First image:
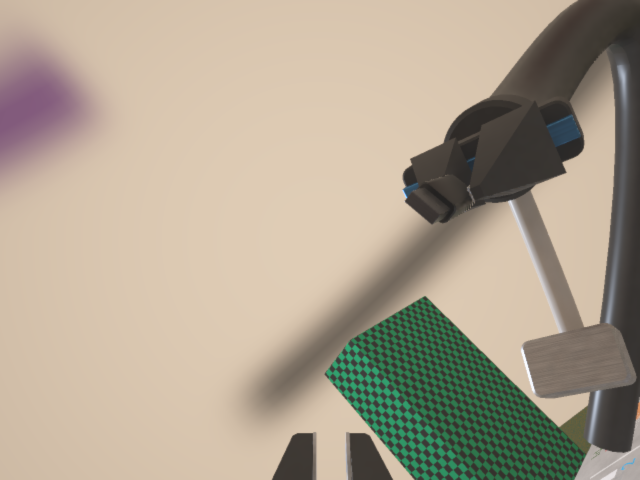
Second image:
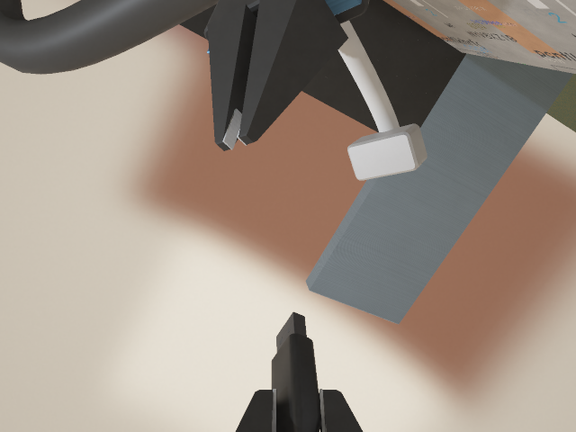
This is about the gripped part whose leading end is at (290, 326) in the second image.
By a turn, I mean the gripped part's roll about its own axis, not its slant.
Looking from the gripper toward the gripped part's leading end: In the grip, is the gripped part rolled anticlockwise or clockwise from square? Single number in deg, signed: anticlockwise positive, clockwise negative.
-28.7

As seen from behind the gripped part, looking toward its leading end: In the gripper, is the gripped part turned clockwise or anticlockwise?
Clockwise
